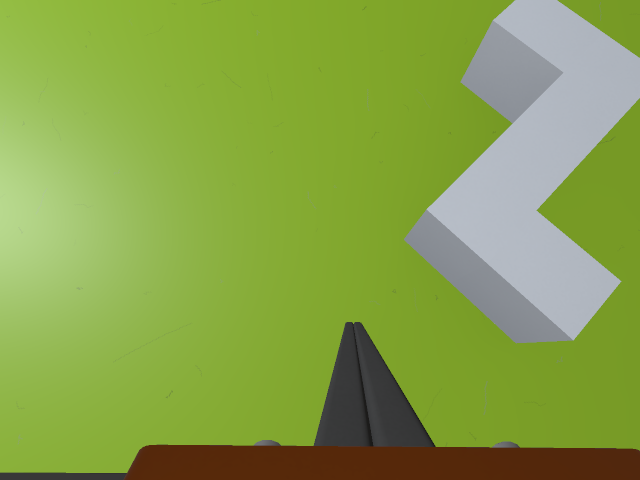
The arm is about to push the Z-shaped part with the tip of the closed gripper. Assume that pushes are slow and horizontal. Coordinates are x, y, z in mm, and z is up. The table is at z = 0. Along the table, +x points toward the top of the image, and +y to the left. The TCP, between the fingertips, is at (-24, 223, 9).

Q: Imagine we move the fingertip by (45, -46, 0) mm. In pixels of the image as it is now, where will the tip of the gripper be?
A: (493, 189)

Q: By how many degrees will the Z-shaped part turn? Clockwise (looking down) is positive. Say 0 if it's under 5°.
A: 0

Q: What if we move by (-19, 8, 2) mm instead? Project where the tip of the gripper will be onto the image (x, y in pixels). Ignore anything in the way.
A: (323, 408)
